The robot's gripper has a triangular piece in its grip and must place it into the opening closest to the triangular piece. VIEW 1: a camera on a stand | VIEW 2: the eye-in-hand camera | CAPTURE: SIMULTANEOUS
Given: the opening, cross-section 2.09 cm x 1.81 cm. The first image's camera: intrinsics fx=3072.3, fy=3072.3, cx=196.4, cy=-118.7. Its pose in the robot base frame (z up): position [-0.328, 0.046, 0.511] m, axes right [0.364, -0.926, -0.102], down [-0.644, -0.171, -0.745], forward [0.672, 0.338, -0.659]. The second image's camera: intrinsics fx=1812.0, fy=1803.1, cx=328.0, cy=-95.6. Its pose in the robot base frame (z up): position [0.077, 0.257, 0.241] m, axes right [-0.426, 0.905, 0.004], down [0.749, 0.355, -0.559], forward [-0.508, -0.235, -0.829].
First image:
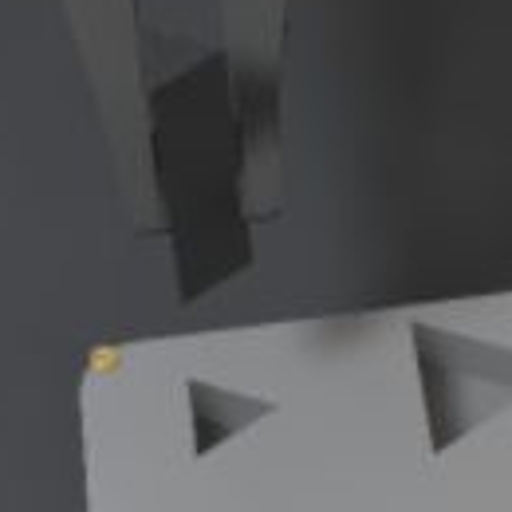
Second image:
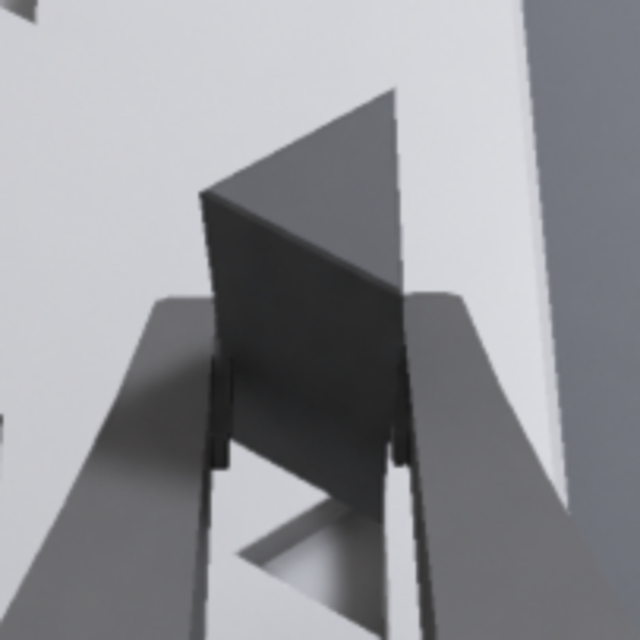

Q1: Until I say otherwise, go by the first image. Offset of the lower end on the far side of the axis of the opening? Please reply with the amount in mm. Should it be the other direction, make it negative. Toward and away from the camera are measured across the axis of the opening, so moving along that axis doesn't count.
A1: 0.2
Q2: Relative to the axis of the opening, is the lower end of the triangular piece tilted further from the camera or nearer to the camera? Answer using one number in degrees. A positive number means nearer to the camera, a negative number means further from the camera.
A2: 0
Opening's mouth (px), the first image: (221, 412)
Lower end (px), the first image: (204, 270)
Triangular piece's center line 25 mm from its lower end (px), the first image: (190, 183)
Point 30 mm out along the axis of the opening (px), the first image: (206, 316)
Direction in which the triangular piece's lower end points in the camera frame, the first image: [0.10, 0.75, 0.66]
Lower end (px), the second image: (330, 440)
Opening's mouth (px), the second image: (335, 552)
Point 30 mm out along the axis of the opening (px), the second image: (337, 478)
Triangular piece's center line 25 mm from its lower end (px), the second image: (331, 353)
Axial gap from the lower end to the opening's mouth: 43.4 mm
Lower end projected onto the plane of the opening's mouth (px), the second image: (328, 553)
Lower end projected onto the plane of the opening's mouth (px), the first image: (225, 411)
